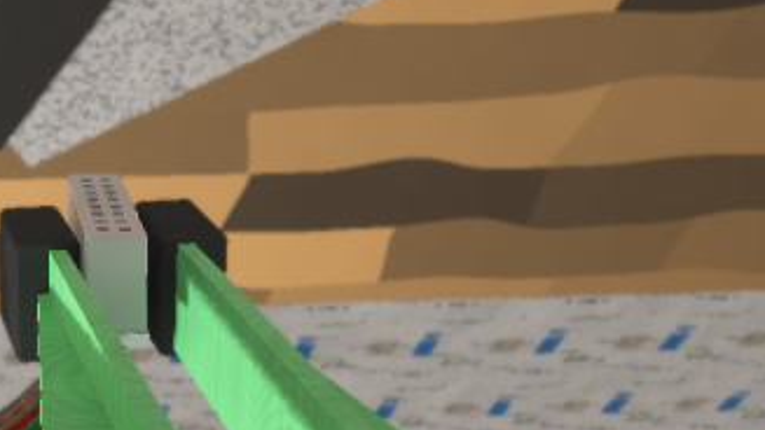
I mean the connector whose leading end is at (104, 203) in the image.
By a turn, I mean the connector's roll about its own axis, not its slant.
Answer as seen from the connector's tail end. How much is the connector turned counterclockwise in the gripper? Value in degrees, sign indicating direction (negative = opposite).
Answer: 8
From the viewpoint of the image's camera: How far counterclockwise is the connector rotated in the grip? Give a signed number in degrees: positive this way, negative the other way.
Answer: -8
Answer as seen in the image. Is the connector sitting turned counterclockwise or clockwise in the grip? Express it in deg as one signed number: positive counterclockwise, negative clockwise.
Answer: -8
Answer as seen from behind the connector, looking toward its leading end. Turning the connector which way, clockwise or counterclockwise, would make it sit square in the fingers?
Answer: Clockwise
